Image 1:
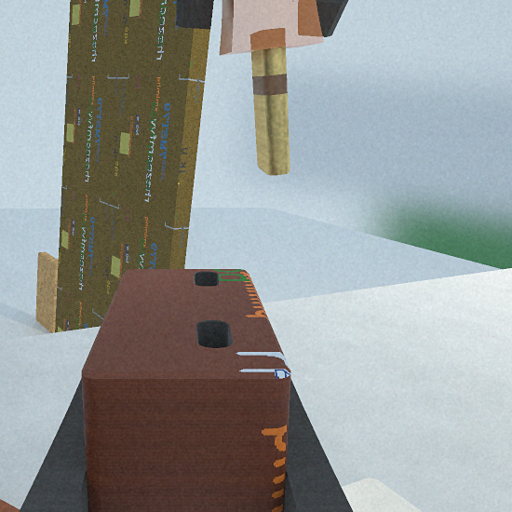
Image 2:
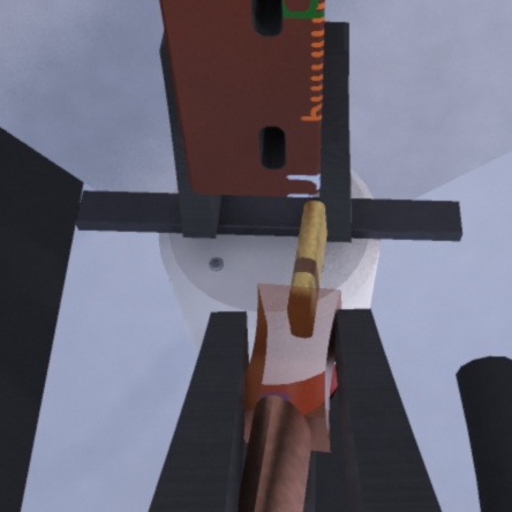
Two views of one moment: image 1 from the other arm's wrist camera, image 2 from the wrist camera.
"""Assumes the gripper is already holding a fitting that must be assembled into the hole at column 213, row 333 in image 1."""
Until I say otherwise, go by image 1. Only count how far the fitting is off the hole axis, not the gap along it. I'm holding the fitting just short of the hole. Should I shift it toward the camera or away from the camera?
I should shift it toward the camera.
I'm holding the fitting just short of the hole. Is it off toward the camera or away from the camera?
It's off away from the camera.
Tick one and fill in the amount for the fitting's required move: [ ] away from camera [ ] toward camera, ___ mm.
Toward camera, 10.0 mm
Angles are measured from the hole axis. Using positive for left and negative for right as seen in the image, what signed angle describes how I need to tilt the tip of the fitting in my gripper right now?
5°
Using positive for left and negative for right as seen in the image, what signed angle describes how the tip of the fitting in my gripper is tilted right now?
-5°
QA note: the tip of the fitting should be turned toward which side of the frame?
Left
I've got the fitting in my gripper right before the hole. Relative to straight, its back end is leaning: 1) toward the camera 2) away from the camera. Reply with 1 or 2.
1
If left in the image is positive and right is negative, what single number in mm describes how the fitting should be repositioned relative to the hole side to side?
+10.5 mm
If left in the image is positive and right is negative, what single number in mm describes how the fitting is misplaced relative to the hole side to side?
-10.5 mm
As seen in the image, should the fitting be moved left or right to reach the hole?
Left
